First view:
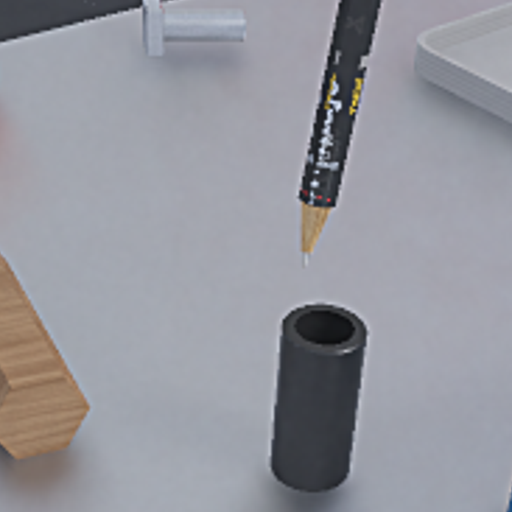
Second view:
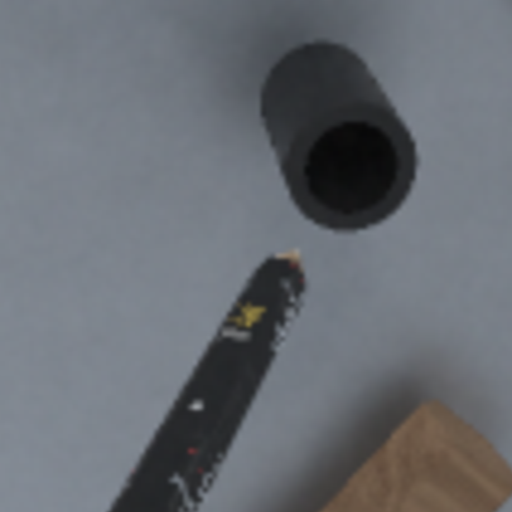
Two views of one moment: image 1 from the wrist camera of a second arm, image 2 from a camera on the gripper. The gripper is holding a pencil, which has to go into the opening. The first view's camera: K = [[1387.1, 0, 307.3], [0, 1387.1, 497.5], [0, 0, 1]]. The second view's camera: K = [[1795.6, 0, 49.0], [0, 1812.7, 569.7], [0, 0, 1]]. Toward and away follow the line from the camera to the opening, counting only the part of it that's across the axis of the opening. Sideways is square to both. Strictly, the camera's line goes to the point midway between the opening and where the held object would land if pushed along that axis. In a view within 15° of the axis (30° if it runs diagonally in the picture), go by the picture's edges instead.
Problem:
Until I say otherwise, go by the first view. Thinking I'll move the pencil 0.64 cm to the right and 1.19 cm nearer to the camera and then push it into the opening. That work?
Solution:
No. Tilt the pencil's rear end 6.6° to the left and 14.1° nearer to the camera, pivoting on its leading end. Then make that move, and guide it straight in.
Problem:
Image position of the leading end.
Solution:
(302, 267)
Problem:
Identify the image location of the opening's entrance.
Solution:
(324, 327)
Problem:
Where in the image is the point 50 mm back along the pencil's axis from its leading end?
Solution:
(349, 50)
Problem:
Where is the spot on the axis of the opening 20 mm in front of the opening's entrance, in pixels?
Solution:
(332, 252)
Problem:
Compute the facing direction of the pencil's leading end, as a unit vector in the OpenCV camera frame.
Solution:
[-0.21, 0.87, 0.46]
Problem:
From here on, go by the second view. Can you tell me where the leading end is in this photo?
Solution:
(296, 251)
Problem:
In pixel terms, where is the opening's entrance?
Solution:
(351, 167)
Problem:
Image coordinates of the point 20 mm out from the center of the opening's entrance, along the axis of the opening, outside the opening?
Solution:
(370, 206)
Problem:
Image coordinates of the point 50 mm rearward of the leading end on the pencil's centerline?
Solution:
(233, 366)
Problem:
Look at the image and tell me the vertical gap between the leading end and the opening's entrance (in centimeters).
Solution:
0.79 cm
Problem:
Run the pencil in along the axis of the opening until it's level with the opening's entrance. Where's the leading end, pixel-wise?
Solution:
(291, 235)
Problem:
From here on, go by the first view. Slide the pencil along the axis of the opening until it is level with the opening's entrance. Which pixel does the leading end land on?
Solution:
(300, 296)
